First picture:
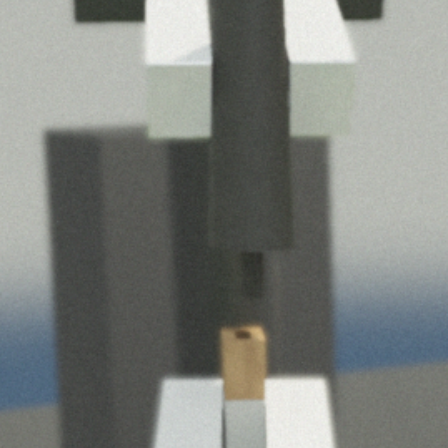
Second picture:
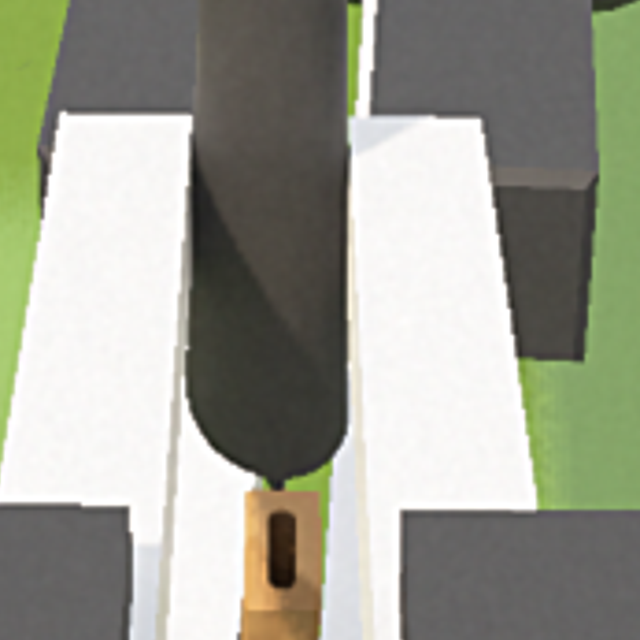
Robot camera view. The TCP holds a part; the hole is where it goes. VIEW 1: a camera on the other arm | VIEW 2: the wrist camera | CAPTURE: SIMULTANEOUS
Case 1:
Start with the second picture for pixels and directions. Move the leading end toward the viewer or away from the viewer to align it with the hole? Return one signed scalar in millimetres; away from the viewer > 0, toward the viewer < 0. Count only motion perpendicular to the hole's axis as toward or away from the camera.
-2.8
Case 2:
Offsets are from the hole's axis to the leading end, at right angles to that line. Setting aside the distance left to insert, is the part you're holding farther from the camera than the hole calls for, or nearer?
Farther
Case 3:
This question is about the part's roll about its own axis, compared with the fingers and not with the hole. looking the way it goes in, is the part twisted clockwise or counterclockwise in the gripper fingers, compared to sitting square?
counterclockwise
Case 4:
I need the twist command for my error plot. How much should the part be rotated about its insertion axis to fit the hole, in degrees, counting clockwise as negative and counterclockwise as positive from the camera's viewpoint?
-20°
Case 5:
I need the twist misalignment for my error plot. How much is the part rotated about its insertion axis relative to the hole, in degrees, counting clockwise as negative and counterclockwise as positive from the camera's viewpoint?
20°
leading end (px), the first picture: (252, 296)
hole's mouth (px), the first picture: (242, 334)
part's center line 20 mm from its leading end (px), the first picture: (250, 124)
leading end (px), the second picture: (266, 460)
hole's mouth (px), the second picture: (282, 548)
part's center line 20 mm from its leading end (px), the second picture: (269, 241)
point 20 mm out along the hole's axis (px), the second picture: (285, 337)
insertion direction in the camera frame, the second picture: [0.01, 0.74, 0.68]
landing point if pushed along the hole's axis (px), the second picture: (265, 510)
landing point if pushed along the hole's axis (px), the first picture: (253, 338)
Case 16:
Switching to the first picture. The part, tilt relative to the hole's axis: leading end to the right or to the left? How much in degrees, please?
0°
